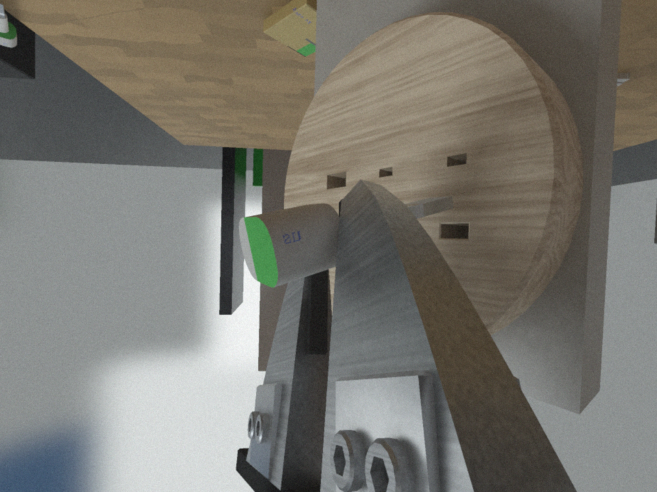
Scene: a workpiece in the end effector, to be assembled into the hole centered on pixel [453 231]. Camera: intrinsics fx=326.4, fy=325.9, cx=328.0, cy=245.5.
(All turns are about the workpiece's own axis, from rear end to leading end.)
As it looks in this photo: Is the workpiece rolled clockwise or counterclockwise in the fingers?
Clockwise
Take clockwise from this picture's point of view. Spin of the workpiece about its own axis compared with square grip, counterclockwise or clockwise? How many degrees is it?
Clockwise, 26.7°
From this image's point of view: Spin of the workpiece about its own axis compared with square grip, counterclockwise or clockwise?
Clockwise
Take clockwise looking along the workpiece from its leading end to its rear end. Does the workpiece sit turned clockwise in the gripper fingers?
No
